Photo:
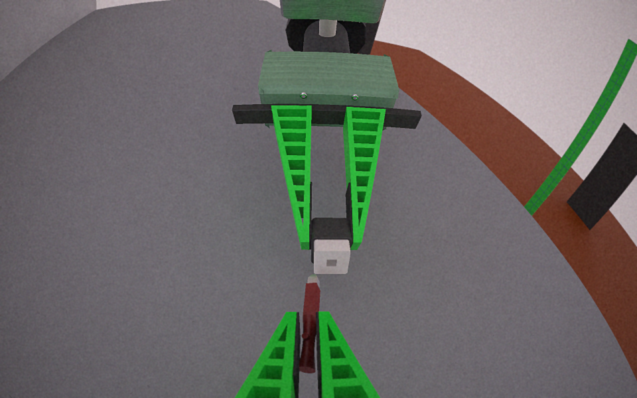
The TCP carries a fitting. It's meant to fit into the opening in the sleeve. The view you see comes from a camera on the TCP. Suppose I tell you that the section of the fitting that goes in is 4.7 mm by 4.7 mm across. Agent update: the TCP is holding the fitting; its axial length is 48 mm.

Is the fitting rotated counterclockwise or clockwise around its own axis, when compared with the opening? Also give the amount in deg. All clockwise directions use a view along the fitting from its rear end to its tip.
Hard to tell from this view: probably between 7° clockwise and 32° counterclockwise. I'd look again from closer, or from another side.
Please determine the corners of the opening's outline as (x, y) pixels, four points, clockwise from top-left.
(326, 259), (336, 259), (336, 266), (326, 266)
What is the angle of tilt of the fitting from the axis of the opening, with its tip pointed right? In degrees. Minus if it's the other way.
4
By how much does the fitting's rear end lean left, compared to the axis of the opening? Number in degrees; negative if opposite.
4
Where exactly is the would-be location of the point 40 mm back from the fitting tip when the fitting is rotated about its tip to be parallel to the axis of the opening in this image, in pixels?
(314, 349)
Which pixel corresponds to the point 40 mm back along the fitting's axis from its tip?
(308, 352)
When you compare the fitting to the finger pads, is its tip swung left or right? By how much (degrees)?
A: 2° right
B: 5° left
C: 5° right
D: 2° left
C
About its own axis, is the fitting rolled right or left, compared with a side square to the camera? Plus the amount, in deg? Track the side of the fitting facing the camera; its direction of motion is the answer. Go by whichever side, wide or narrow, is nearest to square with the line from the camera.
Hard to tell from this view: somewhere between 29° left and 10° right. I'd look again from closer, or from another side.
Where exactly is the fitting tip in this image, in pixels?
(314, 275)
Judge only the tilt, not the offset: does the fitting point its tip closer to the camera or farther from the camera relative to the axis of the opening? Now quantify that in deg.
Closer, 4°
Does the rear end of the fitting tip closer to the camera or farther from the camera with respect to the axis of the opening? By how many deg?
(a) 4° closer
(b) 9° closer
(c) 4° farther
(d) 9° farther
c
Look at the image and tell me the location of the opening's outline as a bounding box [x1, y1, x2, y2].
[326, 259, 336, 266]
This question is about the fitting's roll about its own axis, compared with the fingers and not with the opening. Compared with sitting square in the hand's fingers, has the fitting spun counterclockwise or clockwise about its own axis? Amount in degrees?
Unclear from this view: somewhere between 18° clockwise and 21° counterclockwise. A closer look or another angle would help.
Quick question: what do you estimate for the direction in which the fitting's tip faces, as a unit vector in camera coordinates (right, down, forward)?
[0.05, -0.64, 0.77]
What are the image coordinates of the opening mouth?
(331, 263)
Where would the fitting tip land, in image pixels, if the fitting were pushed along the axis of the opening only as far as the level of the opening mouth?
(314, 264)
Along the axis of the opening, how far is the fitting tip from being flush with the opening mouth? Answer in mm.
7.4 mm
